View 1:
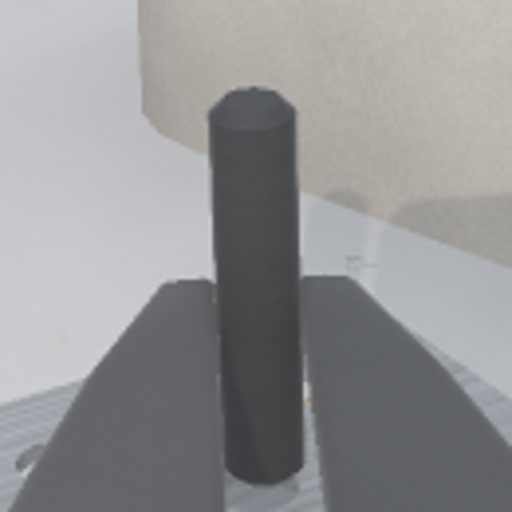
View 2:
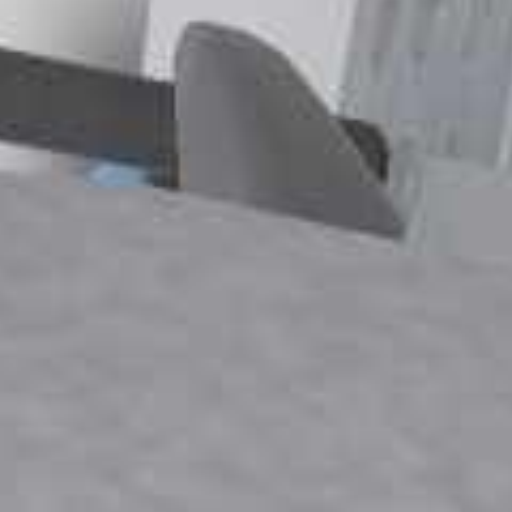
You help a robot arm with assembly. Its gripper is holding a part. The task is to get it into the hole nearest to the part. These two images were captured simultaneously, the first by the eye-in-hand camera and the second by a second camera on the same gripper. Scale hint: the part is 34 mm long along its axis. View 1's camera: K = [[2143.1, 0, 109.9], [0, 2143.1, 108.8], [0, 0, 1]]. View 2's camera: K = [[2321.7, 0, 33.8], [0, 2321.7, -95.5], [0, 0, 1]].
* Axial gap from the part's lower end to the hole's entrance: 2 mm
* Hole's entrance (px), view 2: [397, 182]
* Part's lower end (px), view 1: [264, 471]
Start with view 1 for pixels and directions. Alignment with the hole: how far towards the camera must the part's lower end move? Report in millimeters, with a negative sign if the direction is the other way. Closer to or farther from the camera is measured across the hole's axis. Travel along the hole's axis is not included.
0
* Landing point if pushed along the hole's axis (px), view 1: [264, 487]
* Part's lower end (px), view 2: [380, 170]
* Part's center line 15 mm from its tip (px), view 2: [185, 131]
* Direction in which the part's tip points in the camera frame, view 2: [0.98, 0.20, 0.09]
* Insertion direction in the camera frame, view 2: [0.97, 0.21, 0.09]
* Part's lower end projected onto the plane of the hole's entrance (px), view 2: [400, 175]
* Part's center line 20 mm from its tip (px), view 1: [256, 256]
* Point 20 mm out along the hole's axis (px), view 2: [138, 127]
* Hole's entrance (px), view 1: [256, 487]
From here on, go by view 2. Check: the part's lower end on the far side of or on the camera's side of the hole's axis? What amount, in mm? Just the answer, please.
0 mm
